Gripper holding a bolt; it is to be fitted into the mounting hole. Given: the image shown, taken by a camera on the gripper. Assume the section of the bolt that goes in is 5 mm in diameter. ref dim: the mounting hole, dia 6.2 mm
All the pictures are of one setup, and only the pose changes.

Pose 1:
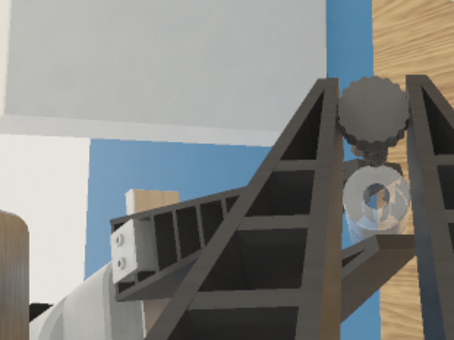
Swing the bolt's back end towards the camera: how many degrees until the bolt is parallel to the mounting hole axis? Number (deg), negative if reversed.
0.0

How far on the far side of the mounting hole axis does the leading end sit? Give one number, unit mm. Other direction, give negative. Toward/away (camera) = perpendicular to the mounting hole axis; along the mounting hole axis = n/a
0.0

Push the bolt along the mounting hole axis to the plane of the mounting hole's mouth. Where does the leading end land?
(376, 196)

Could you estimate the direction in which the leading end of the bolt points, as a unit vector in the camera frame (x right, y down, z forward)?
[0.02, 0.42, 0.91]

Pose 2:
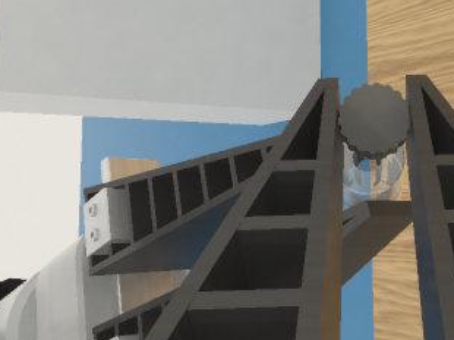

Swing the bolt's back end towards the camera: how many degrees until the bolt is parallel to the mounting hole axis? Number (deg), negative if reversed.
-6.7

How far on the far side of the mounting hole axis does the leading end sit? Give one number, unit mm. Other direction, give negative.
-1.1

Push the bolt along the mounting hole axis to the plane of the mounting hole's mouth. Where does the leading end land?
(371, 162)

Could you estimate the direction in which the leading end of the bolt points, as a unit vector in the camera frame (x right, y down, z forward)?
[-0.02, 0.28, 0.96]

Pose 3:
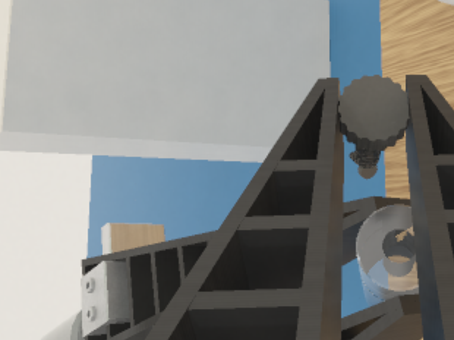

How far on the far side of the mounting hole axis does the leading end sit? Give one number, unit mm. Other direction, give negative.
17.2

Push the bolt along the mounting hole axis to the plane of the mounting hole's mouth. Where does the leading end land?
(366, 158)

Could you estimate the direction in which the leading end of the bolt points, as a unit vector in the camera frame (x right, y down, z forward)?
[-0.06, 0.44, 0.90]

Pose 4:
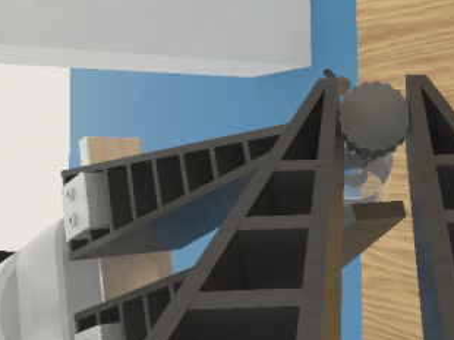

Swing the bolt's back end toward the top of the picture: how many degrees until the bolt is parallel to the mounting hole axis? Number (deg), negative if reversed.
0.0

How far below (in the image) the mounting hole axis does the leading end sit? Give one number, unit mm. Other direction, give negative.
-1.2

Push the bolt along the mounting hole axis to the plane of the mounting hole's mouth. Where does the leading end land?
(368, 153)

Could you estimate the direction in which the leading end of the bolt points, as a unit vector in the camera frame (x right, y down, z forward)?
[-0.04, 0.31, 0.95]

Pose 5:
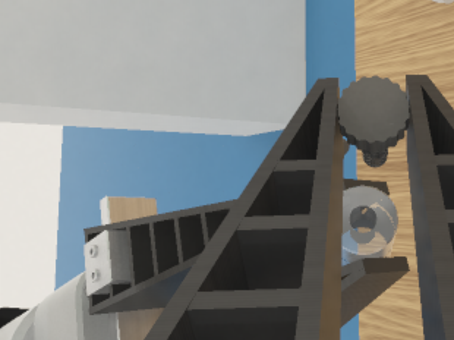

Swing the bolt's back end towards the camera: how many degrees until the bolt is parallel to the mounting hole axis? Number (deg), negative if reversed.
0.9

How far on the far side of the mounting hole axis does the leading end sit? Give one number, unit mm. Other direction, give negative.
6.4

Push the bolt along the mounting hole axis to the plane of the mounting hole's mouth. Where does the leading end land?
(372, 191)

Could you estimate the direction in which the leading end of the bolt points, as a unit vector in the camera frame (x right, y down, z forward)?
[0.02, 0.42, 0.91]

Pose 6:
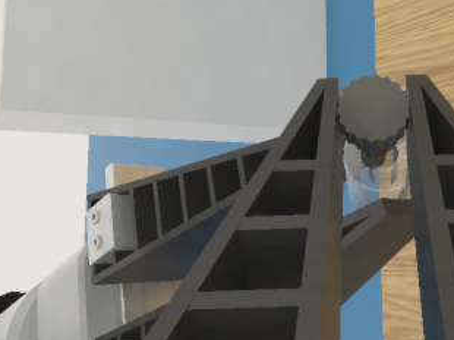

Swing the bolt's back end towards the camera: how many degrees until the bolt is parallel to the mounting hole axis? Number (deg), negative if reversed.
1.0

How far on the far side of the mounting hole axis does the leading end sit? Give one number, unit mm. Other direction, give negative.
-1.9

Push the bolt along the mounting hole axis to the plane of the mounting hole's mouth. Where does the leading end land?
(373, 162)

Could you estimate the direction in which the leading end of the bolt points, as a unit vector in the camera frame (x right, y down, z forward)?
[0.01, 0.43, 0.90]

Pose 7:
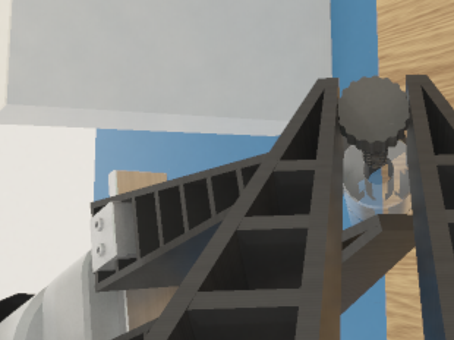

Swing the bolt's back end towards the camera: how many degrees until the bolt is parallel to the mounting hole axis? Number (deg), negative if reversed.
0.8

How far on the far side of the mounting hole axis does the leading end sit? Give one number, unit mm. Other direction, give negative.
1.0

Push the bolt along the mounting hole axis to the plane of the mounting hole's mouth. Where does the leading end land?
(375, 165)

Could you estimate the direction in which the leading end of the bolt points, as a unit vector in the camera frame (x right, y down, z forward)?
[0.02, 0.42, 0.91]

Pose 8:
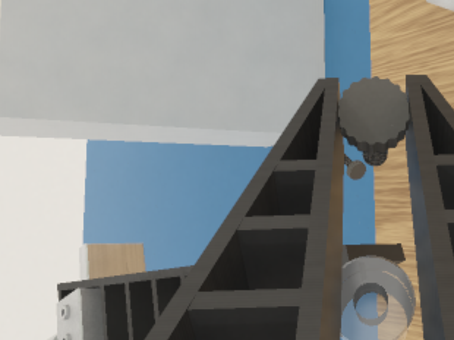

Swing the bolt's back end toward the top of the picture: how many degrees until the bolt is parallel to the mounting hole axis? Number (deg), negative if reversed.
0.9

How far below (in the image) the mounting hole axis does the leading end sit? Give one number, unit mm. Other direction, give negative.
-27.1

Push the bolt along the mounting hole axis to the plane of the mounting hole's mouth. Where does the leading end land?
(375, 155)

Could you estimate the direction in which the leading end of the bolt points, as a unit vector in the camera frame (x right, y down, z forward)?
[0.02, 0.40, 0.92]
